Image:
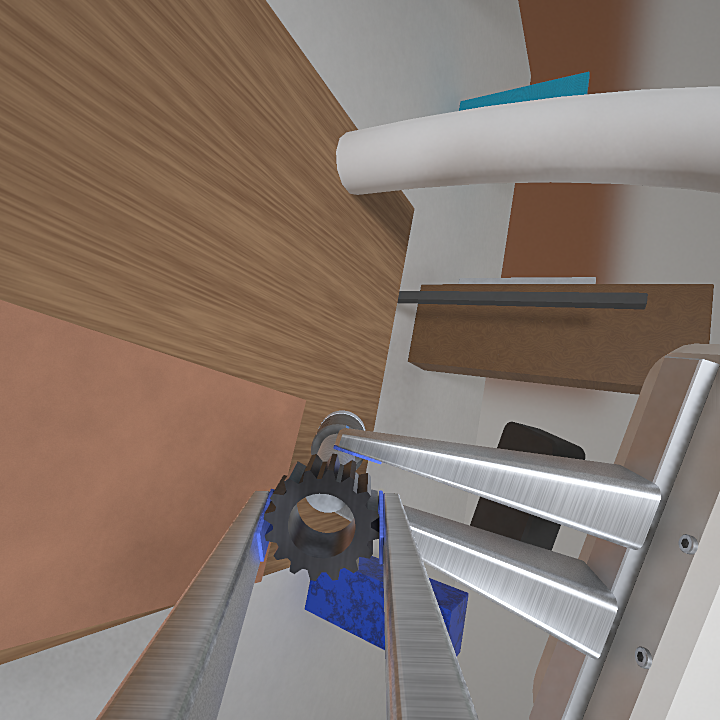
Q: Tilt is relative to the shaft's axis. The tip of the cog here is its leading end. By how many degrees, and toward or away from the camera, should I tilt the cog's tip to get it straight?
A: 2.2 degrees, away from the camera.

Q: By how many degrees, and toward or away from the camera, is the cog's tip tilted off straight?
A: 2.2 degrees, toward the camera.

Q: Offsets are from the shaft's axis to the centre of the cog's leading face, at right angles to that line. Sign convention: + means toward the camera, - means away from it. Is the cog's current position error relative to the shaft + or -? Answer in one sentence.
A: The error is -.

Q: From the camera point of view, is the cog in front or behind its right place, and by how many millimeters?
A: Behind, 3.8 mm

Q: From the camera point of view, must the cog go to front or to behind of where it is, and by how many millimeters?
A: To front, 3.8 mm
